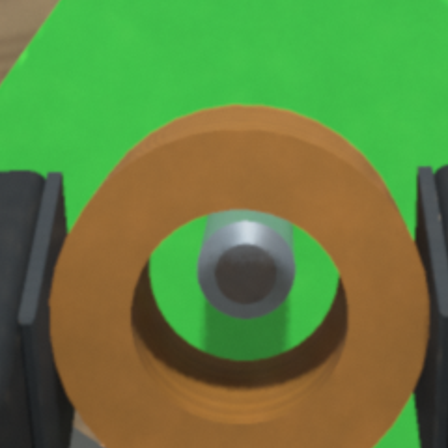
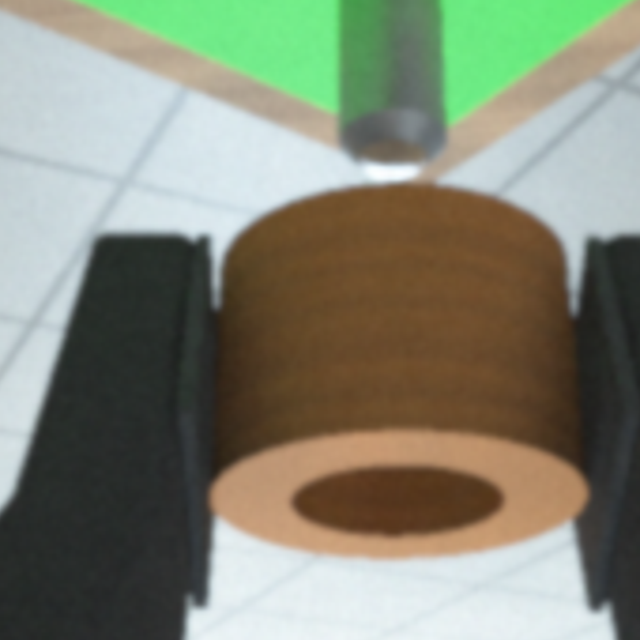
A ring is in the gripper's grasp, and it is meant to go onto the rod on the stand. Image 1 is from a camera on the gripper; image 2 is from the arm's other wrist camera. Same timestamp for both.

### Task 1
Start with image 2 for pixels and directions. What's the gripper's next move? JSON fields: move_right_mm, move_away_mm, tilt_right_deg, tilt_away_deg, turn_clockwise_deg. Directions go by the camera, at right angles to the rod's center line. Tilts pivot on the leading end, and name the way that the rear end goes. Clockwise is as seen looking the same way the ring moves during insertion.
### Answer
{"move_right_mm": 0.2, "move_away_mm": -2.5, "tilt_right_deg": 0, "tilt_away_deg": 0, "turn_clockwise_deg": 0}
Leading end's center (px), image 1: [244, 268]
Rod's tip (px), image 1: [245, 274]
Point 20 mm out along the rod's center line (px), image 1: [242, 318]
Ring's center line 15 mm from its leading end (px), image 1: [241, 301]
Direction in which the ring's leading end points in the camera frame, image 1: [-0.02, -0.12, 0.99]
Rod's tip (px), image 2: [393, 158]
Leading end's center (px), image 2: [392, 273]
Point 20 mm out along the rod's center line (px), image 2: [397, 363]
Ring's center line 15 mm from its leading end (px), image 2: [396, 432]
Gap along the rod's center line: 10 mm
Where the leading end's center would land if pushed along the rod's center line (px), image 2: [391, 174]
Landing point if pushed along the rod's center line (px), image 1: [246, 248]
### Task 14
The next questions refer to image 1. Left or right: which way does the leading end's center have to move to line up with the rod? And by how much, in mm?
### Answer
0 mm
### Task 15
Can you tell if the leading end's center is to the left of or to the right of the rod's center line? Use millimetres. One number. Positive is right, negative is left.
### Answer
0
